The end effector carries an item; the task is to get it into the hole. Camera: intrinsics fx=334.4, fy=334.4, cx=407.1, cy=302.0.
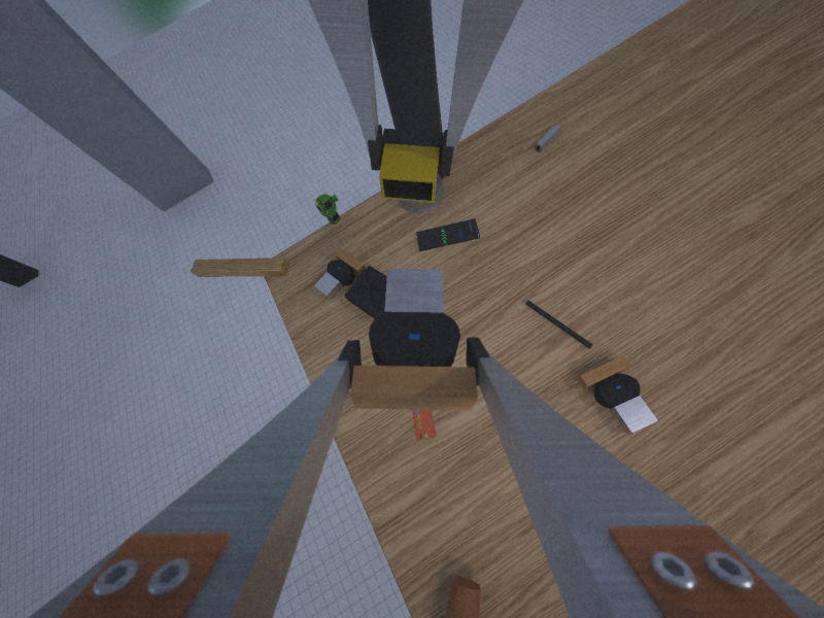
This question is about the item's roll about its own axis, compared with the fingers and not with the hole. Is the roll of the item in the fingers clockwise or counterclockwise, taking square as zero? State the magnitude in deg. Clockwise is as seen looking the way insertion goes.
clockwise, 1 degree
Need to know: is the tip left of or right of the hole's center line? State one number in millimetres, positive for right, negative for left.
9.3
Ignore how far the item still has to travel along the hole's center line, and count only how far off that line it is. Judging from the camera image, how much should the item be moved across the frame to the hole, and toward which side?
9.3 mm toward the left
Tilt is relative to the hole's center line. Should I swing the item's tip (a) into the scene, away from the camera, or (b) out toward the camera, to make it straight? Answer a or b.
b
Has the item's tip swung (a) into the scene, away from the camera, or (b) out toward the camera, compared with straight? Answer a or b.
a
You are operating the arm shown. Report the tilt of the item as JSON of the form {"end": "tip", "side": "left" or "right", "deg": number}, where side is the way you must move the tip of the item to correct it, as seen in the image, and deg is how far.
{"end": "tip", "side": "right", "deg": 4}
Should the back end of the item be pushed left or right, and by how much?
Left, 4°
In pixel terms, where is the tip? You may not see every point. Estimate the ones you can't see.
(414, 277)
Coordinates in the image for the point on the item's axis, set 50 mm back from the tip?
(414, 368)
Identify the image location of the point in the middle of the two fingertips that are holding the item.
(413, 352)
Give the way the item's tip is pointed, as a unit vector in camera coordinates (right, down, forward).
[0.02, -0.82, 0.57]
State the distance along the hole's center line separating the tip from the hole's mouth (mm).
54.6 mm
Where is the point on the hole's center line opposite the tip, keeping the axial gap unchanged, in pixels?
(396, 276)
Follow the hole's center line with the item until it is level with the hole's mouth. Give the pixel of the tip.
(424, 191)
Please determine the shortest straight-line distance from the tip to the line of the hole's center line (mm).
9.4 mm
